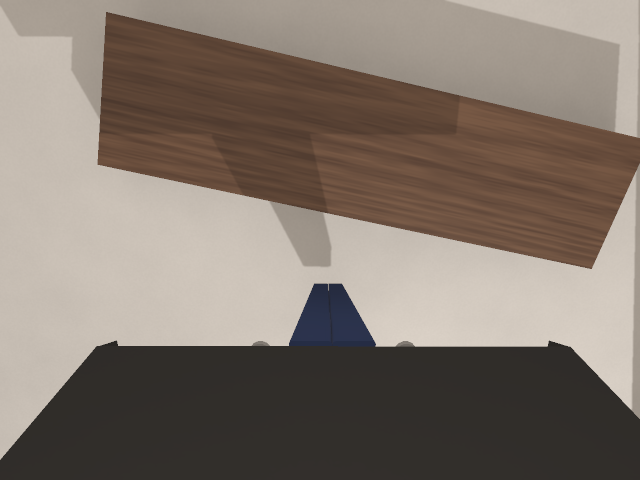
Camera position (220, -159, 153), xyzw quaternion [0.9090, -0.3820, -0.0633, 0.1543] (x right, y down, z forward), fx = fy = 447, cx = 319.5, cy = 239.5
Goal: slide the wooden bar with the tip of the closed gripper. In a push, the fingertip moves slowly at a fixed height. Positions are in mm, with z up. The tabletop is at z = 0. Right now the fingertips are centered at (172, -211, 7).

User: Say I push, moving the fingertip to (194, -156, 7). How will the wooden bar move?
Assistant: It slides, and turns clockwise by about 15° (seen from above).
